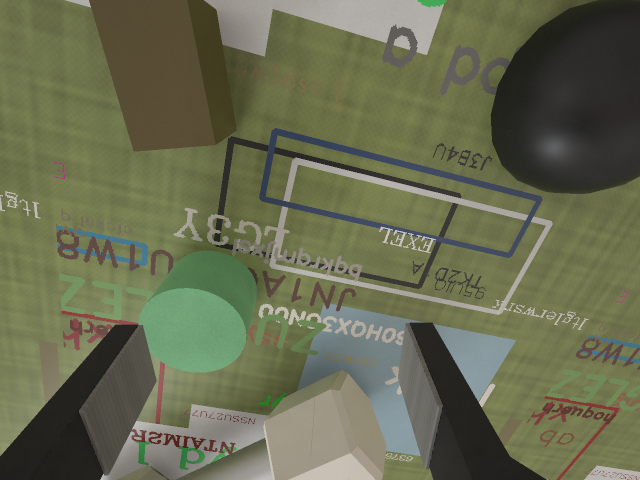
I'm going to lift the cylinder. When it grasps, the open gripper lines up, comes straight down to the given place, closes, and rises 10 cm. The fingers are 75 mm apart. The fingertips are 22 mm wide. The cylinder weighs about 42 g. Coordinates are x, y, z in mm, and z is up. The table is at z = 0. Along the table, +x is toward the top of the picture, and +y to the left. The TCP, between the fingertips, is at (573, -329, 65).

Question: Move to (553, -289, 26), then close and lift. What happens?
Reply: It's held firmly, and lifts cleanly.
